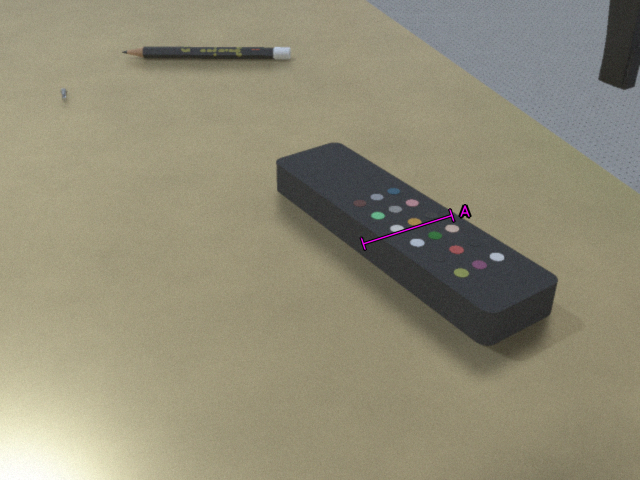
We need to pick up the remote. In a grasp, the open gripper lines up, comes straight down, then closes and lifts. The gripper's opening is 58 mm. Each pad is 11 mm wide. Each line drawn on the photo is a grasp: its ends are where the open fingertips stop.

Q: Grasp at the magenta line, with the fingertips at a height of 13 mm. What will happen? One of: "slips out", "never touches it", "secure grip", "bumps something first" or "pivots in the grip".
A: secure grip
